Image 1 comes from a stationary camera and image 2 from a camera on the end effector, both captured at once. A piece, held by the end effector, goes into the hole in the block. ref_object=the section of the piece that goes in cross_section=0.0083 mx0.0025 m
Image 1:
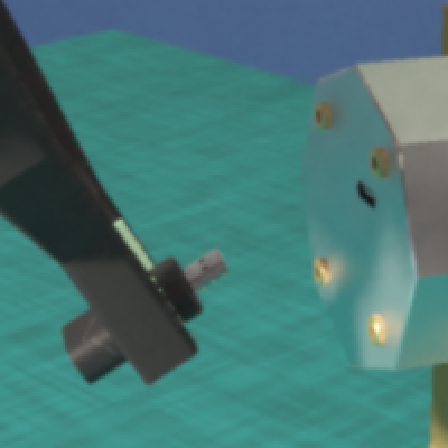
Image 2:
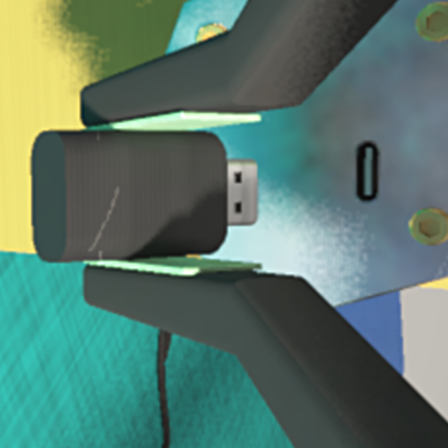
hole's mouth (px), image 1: (366, 194)
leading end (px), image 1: (223, 259)
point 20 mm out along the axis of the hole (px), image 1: (253, 208)
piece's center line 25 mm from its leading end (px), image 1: (95, 342)
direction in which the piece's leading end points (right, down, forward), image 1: [0.84, -0.54, 0.09]
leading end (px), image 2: (251, 192)
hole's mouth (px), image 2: (367, 172)
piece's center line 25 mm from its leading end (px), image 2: (77, 196)
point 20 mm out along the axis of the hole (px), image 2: (335, 191)
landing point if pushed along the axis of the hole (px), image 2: (303, 169)
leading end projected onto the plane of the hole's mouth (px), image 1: (365, 241)
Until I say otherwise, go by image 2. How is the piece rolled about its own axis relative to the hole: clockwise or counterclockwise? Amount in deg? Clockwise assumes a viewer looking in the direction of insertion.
counterclockwise, 5 deg
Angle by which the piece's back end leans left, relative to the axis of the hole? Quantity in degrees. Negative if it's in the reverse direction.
31
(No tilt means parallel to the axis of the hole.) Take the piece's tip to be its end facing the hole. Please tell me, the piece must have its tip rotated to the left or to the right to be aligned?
To the left.
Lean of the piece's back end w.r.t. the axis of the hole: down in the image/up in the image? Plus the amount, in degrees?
up, 3 deg
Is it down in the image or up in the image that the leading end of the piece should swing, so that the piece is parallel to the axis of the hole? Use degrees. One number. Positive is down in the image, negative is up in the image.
-3
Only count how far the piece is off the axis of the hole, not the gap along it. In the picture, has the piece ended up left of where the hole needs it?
Yes
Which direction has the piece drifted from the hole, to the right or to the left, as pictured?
It has drifted to the left.
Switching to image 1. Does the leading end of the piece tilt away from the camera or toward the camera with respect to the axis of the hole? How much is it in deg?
toward, 17 deg
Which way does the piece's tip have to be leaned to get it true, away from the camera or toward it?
Away
